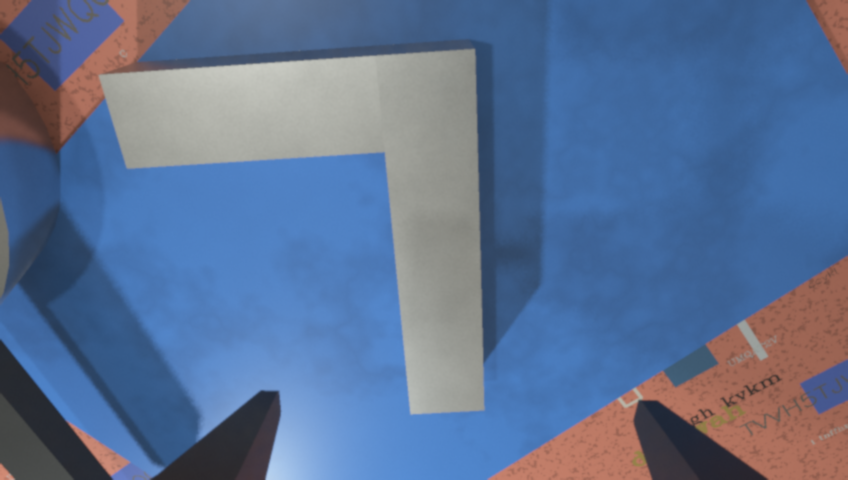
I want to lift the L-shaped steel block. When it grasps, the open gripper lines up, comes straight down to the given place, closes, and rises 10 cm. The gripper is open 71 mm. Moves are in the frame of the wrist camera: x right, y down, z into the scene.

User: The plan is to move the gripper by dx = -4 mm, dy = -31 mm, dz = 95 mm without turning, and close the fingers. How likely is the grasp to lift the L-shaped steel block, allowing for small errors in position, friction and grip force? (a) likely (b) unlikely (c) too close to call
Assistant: c
